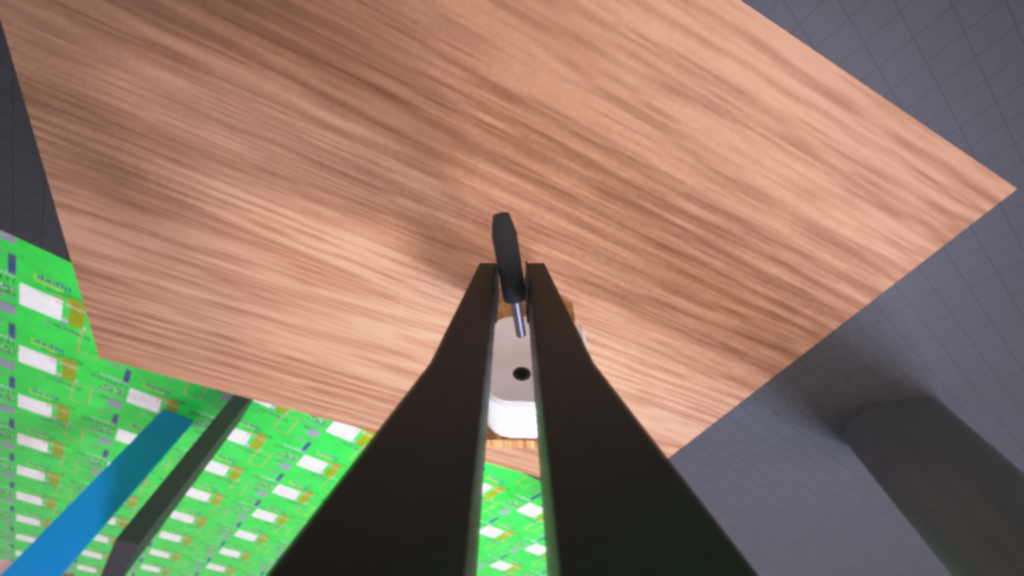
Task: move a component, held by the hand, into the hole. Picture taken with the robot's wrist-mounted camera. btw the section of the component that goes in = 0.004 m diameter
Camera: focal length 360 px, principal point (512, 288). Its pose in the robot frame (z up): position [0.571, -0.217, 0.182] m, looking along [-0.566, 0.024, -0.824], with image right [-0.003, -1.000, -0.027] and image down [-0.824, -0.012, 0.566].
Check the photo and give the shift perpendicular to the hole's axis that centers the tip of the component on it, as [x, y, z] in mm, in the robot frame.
[0.0, -0.3, 6.2]

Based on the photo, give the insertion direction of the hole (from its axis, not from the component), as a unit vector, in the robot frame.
[-1.00, 0.00, 0.00]

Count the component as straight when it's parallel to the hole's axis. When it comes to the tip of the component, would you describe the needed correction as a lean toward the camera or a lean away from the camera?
Away

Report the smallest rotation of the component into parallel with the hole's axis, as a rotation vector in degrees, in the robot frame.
[0, -6, -9]

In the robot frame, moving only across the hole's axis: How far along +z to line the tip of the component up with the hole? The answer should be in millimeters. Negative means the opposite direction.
+6.2

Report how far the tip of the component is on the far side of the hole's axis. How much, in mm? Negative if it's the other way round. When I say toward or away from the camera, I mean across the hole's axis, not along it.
+6.2

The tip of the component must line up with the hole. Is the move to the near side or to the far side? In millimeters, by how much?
near side, 6.2 mm

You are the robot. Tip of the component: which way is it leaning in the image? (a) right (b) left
a

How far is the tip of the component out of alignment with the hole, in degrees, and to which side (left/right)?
9 degrees, right
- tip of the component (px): (521, 336)
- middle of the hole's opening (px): (521, 373)
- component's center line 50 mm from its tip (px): (501, 217)
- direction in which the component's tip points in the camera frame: [0.15, 0.87, 0.47]

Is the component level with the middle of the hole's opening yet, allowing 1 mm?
no
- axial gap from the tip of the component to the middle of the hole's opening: 15.3 mm
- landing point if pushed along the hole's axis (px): (521, 362)
